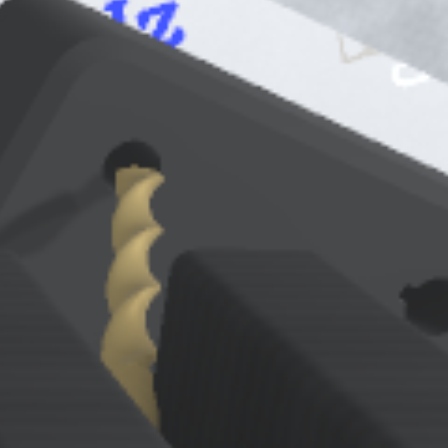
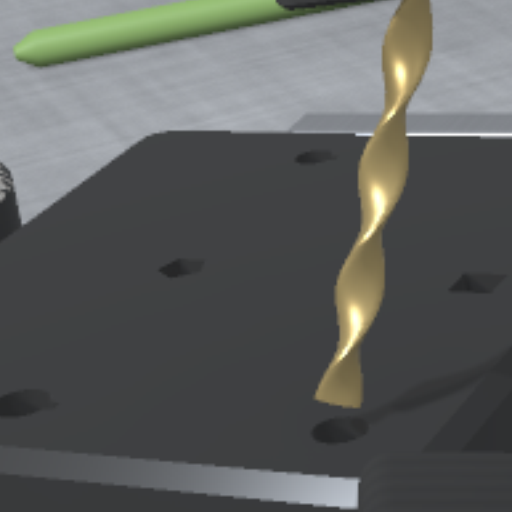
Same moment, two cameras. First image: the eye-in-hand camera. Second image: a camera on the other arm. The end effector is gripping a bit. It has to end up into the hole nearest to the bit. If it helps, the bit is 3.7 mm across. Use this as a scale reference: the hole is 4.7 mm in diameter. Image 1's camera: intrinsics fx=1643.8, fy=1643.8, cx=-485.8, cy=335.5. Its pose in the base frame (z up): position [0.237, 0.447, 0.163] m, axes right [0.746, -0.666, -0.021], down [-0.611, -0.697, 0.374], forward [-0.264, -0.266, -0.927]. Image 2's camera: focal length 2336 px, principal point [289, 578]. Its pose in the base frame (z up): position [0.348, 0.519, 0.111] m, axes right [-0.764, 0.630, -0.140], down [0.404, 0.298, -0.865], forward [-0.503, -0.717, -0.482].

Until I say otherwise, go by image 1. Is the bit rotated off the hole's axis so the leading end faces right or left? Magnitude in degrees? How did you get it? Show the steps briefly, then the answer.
Leading end at [139, 176]
30 mm back along its center line: [129, 367]
If it were straight, that would be at [295, 310]
The difference has a component of 143.1 px left
At about 15.53 px/mm, that's 143.1 / 15.53 = 9.2 mm
Its rear end leans asin(9.2 / 30) = 18° that way, so its leading end points right
Answer: Right, 18°
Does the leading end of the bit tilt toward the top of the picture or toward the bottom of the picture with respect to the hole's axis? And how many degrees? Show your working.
Leading end at [139, 176]
30 mm back along its center line: [129, 367]
If it were straight, that would be at [295, 310]
The difference has a component of 70.4 px toward the bottom of the picture
At about 14.48 px/mm, that's 70.4 / 14.48 = 4.9 mm
Its rear end leans asin(4.9 / 30) = 9° that way, so its leading end points toward the top of the picture
Answer: Up, 9°
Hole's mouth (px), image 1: [131, 168]
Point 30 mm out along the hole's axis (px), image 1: [281, 297]
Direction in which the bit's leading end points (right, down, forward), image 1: [0.33, -0.50, 0.80]
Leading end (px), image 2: [337, 402]
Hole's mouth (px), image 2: [340, 429]
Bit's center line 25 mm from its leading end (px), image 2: [400, 81]
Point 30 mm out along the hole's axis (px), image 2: [286, 56]
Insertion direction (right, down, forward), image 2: [0.14, 0.86, 0.48]
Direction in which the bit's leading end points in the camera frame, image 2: [-0.18, 0.92, 0.34]
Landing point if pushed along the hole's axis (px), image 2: [341, 429]
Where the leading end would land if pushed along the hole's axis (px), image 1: [130, 168]
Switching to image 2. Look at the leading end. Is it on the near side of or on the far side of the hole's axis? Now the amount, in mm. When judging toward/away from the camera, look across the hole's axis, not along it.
0.0 mm
